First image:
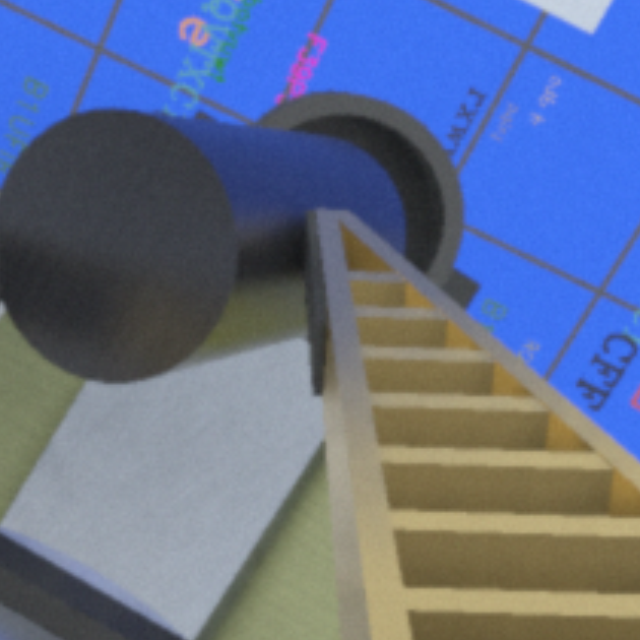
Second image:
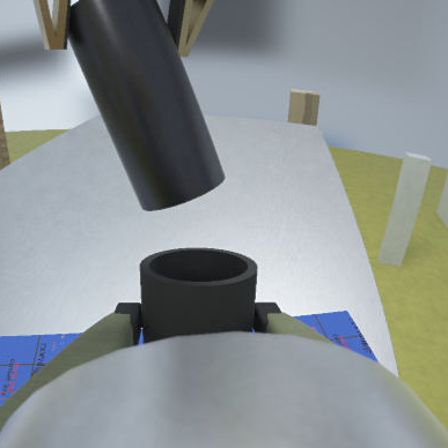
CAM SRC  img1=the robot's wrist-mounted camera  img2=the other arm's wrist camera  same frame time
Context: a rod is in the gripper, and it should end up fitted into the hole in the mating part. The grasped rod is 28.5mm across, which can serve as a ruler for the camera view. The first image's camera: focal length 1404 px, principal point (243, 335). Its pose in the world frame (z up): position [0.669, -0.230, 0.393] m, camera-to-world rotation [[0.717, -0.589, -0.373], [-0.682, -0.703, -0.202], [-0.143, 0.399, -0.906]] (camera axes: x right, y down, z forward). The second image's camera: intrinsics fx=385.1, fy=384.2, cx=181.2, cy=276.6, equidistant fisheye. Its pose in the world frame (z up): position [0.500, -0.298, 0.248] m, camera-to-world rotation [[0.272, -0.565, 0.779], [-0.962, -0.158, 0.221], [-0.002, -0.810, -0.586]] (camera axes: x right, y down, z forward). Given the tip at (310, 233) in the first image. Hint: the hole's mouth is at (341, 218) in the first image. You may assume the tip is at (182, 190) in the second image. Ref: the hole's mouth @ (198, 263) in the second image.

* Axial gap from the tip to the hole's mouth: 26 mm
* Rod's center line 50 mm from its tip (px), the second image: (122, 43)
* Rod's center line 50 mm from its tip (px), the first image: (168, 243)
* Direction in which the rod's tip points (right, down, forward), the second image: [0.35, 0.83, 0.44]
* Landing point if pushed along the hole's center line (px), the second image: (182, 266)
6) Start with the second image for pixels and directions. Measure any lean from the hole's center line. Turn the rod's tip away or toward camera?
toward
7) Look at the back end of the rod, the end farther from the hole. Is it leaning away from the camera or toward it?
Toward it
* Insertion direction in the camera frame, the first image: [0.00, -0.19, 0.98]
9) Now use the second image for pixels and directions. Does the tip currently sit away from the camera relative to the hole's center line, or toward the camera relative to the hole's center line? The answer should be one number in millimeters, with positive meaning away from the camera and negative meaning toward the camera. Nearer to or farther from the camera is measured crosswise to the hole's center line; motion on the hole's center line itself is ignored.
-3
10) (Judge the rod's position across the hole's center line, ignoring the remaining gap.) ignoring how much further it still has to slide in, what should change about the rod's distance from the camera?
make it farther
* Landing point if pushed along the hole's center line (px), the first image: (303, 215)
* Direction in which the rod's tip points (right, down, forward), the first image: [0.37, -0.09, 0.93]
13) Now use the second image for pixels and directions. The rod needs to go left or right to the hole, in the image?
Right
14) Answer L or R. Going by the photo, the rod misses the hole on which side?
L
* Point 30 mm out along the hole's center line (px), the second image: (199, 176)
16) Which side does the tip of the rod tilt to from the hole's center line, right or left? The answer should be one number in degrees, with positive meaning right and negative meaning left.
21
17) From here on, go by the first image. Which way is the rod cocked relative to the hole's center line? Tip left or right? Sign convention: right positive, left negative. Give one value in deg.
21
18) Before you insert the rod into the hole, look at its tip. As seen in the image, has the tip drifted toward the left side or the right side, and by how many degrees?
The right side, 21 degrees
